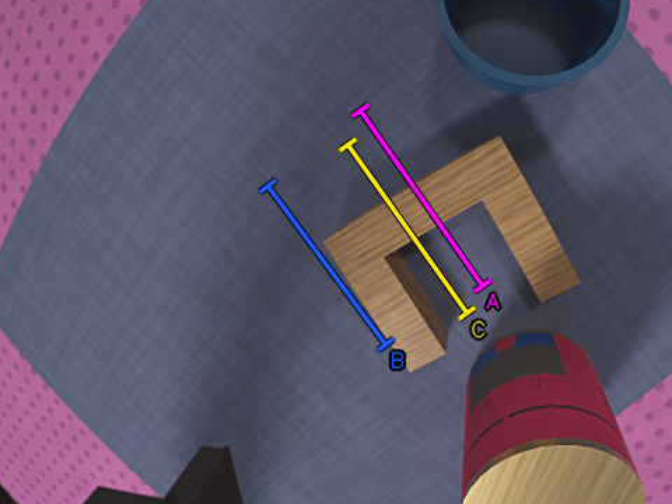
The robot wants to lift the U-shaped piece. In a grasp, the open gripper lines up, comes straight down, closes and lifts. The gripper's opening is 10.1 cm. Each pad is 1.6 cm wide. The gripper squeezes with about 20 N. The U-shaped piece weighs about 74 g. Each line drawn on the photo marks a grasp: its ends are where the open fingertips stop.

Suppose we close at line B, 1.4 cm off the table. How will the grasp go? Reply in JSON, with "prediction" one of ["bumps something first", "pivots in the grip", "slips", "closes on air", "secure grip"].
{"prediction": "bumps something first"}
